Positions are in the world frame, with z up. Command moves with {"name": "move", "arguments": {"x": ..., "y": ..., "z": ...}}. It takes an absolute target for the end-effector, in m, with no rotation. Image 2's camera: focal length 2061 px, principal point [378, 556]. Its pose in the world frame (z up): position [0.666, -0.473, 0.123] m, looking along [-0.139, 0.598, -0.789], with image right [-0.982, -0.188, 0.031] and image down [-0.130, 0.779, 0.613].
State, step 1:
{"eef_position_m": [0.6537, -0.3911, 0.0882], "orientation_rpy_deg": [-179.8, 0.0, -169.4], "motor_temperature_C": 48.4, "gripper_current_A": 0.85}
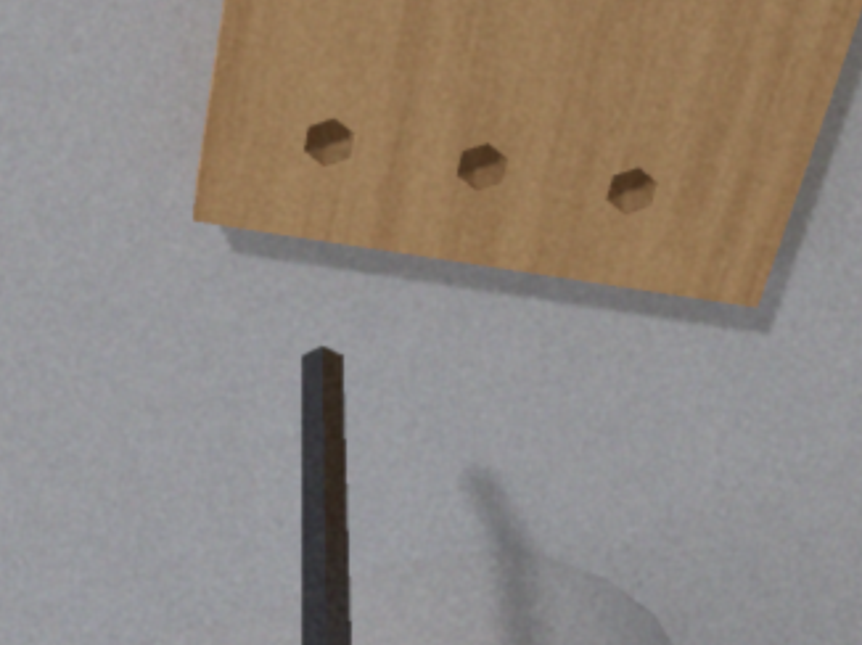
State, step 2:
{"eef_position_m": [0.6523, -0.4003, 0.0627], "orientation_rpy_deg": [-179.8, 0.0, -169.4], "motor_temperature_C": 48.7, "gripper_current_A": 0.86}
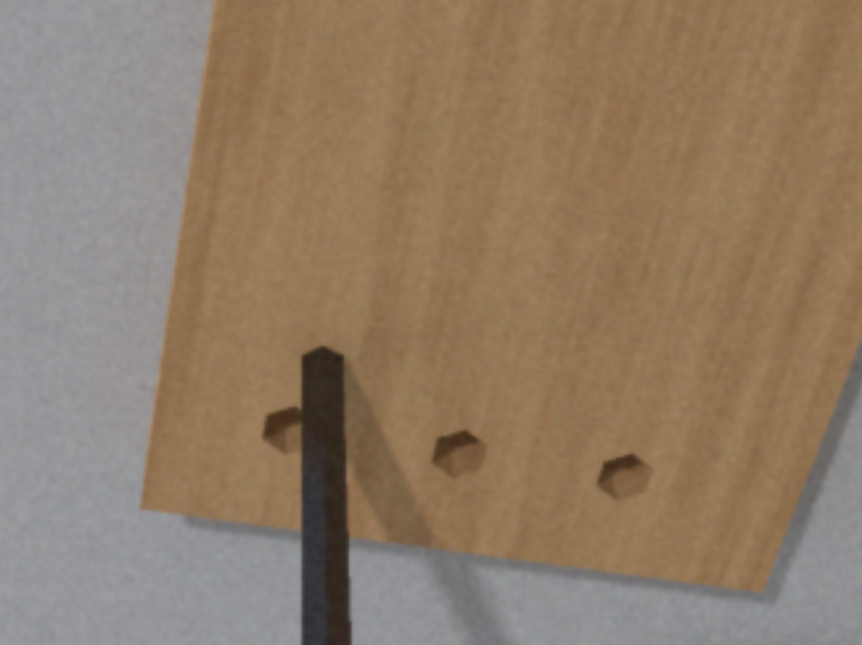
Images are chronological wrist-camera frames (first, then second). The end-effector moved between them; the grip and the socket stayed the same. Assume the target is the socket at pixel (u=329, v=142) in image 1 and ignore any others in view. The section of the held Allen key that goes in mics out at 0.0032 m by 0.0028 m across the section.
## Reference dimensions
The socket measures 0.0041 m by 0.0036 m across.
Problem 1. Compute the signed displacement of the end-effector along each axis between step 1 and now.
[-0.0014, -0.0092, -0.0255]
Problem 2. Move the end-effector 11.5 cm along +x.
{"name": "move", "arguments": {"x": 0.7673, "y": -0.4003, "z": 0.0627}}
